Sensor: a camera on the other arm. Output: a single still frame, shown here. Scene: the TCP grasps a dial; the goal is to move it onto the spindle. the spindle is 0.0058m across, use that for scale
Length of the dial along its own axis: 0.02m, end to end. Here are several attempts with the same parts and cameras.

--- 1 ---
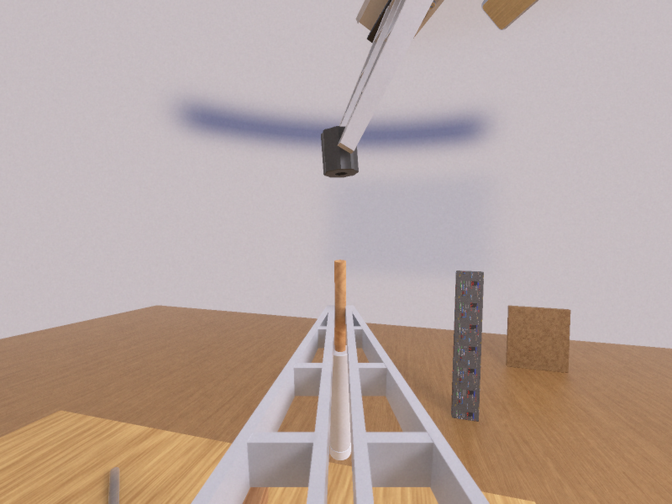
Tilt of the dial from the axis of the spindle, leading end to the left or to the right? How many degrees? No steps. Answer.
4.1° right
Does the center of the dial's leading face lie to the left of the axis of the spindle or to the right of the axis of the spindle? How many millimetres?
0.5 mm right
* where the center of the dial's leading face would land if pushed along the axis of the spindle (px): [341, 257]
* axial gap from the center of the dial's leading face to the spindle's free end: 42.5 mm

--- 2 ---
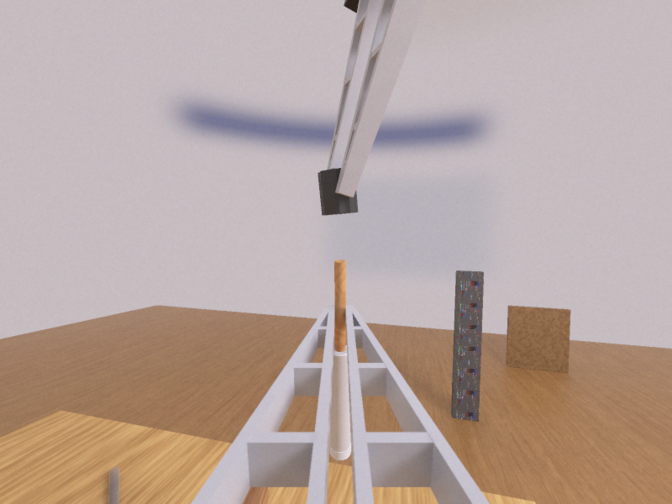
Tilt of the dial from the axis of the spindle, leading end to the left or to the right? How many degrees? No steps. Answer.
5.4° right
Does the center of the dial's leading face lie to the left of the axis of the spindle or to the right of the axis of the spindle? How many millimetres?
0.1 mm left
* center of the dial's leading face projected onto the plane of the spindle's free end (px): [340, 261]
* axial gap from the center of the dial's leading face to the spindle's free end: 23.3 mm

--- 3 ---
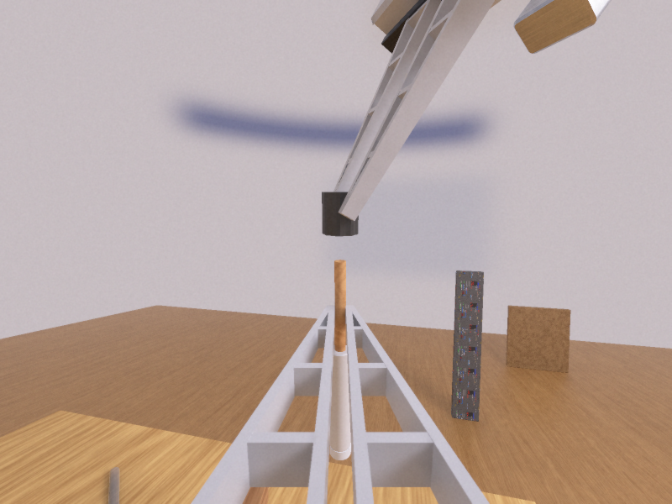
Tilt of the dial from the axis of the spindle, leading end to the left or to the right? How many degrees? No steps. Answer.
0.0°
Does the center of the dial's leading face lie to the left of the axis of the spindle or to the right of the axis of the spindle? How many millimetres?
0.0 mm
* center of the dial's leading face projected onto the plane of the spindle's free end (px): [340, 261]
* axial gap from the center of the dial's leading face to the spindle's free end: 13.6 mm

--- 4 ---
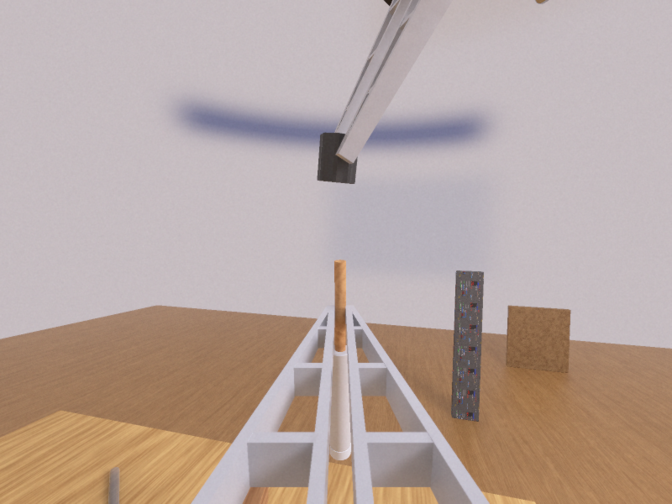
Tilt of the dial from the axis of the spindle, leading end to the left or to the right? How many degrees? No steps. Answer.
5.3° left
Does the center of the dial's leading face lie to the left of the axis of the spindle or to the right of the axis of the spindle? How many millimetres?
2.0 mm left
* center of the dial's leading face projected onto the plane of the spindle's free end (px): [336, 262]
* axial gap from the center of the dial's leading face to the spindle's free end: 37.9 mm

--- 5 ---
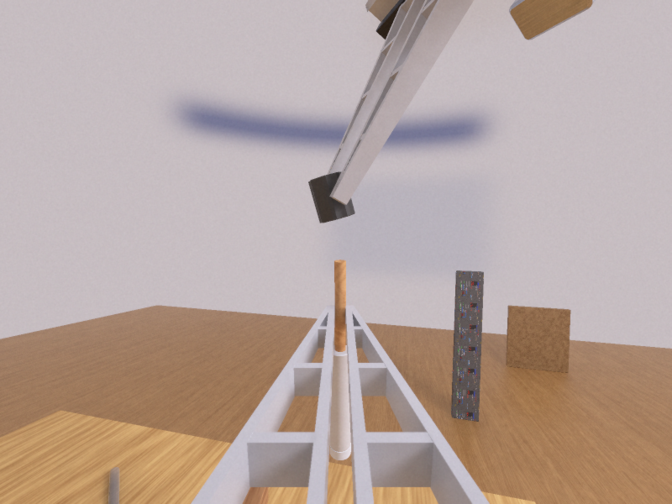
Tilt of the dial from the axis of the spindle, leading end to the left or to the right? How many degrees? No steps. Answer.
15.4° right
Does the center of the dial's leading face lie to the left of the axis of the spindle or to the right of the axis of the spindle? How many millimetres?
1.3 mm left
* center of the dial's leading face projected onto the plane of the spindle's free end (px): [337, 261]
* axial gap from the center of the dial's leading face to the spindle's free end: 21.2 mm

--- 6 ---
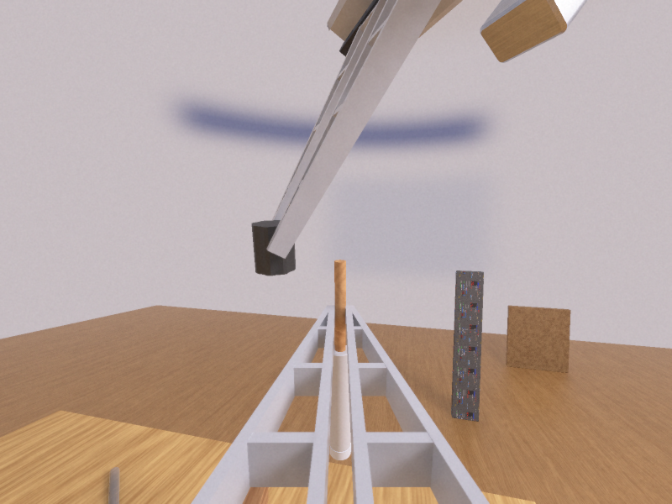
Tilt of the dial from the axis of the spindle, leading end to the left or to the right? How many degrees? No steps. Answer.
0.5° right
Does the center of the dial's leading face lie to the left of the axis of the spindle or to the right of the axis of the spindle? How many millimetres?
29.8 mm left
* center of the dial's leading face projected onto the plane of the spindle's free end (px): [275, 270]
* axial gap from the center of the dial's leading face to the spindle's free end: 0.7 mm

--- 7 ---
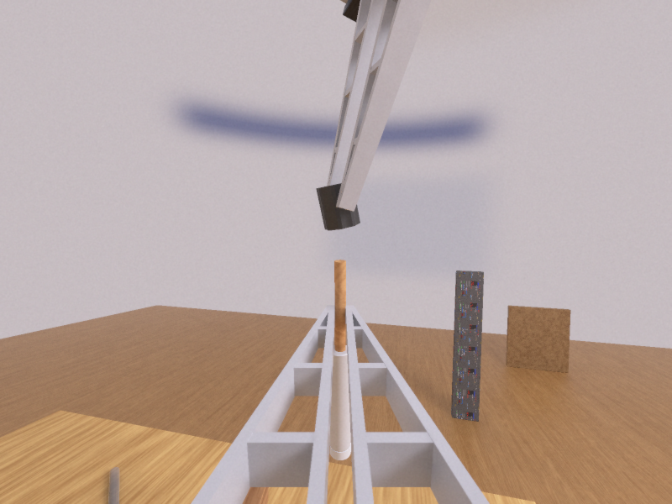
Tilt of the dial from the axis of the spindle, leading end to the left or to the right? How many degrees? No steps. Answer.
11.3° right
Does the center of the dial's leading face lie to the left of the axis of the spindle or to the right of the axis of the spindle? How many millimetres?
1.2 mm right
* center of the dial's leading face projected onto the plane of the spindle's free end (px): [342, 261]
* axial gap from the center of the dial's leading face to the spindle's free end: 17.3 mm
